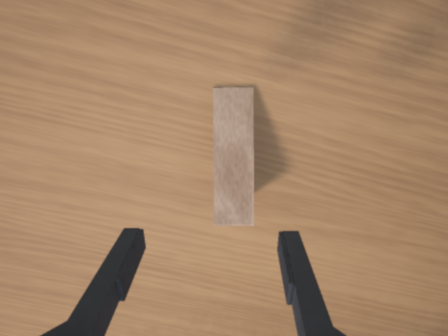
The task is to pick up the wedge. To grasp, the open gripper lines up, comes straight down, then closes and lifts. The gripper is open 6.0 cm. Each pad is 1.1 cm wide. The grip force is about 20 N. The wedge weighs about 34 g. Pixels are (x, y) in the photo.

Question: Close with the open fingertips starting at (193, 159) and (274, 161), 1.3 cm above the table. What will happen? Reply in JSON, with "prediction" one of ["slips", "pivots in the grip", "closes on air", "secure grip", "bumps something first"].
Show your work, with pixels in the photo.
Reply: Way in: clear.
The fingers overlap it by 1.6 cm from their tips.
Width at the pads: 2.7 cm
Once gripped, the pads press on it head-on.
Weight: about 34 g
Center of mass: (233, 168), 0.6 cm horizontally from the middle of where it's gripped
The pads can hold that.
Answer: {"prediction": "secure grip"}
